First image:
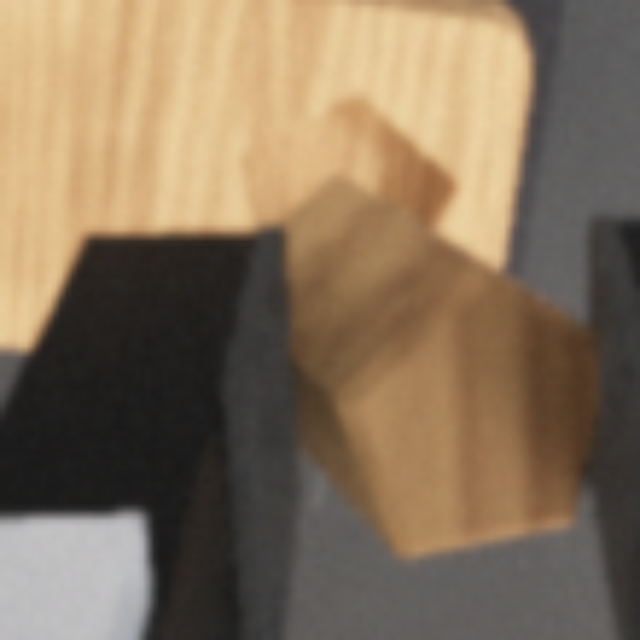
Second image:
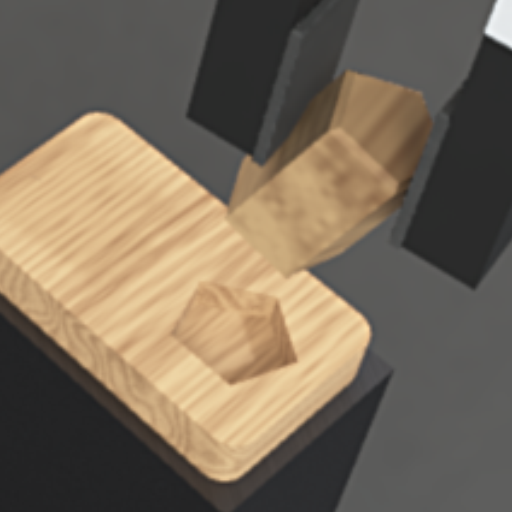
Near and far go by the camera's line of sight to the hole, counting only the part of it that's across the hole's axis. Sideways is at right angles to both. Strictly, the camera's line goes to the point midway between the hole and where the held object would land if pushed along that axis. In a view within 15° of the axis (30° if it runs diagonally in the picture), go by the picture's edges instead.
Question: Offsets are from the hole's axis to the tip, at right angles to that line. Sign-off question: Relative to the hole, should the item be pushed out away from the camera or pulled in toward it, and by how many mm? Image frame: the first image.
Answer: Out away from the camera, 1.8 mm
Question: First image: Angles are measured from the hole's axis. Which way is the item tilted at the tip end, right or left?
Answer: Left
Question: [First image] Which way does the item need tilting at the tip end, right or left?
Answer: Right
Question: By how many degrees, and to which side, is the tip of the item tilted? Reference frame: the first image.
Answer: 20° to the left
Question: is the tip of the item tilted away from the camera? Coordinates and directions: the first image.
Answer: yes
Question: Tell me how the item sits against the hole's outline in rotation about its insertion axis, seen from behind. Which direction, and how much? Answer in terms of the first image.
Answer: Counterclockwise, 9 degrees
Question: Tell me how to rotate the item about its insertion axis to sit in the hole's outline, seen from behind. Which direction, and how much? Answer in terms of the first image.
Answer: Clockwise, 9 degrees
